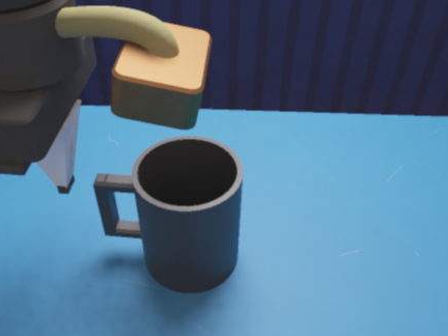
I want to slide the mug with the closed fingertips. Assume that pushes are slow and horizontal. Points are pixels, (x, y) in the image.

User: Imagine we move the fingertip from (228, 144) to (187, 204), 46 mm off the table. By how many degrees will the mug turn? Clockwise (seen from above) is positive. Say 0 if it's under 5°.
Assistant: 0

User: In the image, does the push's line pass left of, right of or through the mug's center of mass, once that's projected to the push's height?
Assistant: Through it
